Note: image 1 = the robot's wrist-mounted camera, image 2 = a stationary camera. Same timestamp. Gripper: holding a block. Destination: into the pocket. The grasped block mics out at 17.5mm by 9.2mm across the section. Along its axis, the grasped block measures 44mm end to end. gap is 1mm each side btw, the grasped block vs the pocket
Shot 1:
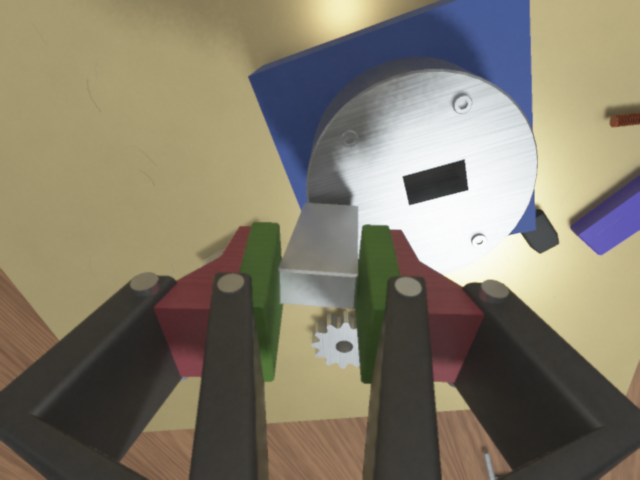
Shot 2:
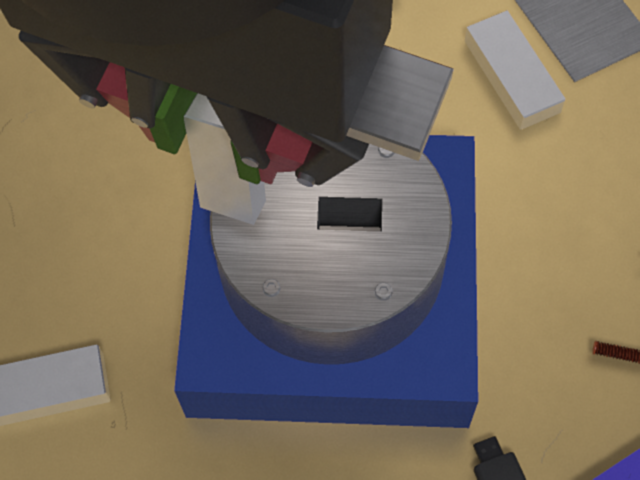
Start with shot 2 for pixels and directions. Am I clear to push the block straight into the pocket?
No. Tilt the block's tail end 8° nearer to the camera, pivoting on its tip. Roll it 19° anticlockwise, as seen from its tail end. Shift the block 34.7 mm to the right and 4.6 mm nearer to the camera. Then push it straight in.
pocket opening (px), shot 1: [435, 183]
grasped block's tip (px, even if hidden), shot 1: [330, 217]
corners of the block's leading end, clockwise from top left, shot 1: [306, 203], [356, 206], [355, 229], [305, 226]
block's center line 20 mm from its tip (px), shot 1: [325, 243]
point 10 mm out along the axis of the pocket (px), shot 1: [443, 197]
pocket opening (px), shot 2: [349, 213]
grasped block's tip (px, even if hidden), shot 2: [233, 205]
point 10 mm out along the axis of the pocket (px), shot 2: [350, 198]
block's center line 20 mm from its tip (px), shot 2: [227, 165]
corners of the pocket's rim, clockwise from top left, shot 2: [318, 196], [382, 198], [381, 231], [316, 229]
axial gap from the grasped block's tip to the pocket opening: 3.8 mm
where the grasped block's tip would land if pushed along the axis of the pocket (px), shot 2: [234, 210]
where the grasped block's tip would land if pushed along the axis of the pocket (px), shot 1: [331, 211]
